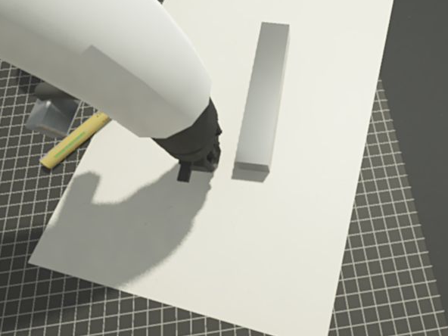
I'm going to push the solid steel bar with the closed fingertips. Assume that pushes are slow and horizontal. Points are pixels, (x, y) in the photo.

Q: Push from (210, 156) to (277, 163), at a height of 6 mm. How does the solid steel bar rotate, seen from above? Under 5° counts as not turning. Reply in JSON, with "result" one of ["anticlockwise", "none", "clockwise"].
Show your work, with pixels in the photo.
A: In the photo, it goes mostly right.
The center of mass is at (265, 93).
The push's line passes below the center of mass.
Pushing right, below the center of mass, turns it counterclockwise.
Answer: {"result": "anticlockwise"}
